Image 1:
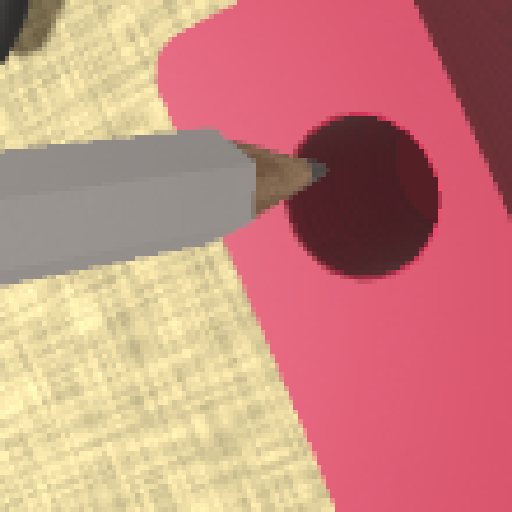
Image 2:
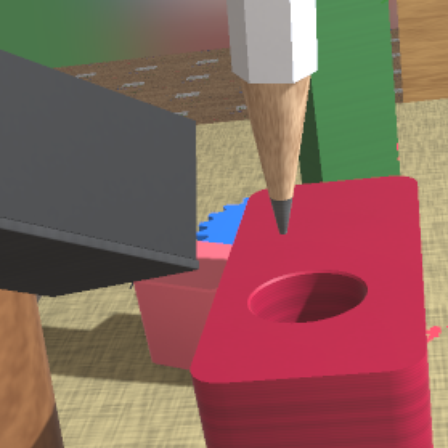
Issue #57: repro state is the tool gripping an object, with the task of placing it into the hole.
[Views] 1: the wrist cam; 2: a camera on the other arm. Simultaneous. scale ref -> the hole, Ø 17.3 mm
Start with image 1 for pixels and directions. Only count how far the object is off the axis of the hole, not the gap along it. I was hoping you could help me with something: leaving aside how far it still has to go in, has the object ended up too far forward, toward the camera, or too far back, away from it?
forward
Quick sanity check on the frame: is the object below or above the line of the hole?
Above
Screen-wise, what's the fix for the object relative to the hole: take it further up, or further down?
Take it further down on the screen.
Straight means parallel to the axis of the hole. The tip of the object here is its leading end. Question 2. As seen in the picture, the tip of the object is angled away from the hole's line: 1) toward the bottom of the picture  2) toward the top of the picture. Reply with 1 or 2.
1
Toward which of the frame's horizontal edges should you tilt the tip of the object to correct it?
Toward the top edge
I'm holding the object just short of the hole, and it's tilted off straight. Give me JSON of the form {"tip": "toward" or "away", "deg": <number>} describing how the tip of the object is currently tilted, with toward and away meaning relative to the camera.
{"tip": "toward", "deg": 6}
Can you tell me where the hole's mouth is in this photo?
(361, 196)
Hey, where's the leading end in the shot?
(322, 169)
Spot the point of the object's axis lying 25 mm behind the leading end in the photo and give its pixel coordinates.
(193, 189)
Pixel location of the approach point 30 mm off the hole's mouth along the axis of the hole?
(251, 236)
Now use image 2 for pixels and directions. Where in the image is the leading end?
(283, 232)
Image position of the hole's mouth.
(307, 295)
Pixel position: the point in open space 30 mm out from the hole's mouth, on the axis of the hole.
(279, 86)
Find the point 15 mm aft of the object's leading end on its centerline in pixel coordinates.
(277, 126)
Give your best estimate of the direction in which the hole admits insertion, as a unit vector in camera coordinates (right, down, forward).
[0.12, 0.82, 0.56]
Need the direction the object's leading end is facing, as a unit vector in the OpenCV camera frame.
[0.03, 0.78, 0.63]
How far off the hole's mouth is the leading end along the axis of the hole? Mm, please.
11.4 mm
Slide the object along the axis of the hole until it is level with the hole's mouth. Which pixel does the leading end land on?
(293, 307)
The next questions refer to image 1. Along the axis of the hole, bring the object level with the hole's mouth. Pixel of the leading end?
(360, 157)
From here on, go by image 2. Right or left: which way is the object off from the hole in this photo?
It's off to the left.
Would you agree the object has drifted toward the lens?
Yes
